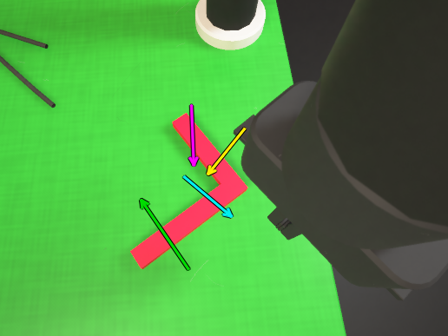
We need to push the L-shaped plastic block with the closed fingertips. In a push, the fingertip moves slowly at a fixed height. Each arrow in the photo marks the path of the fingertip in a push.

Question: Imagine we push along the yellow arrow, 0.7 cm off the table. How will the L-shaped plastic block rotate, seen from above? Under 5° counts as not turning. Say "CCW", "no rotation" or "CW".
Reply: no rotation
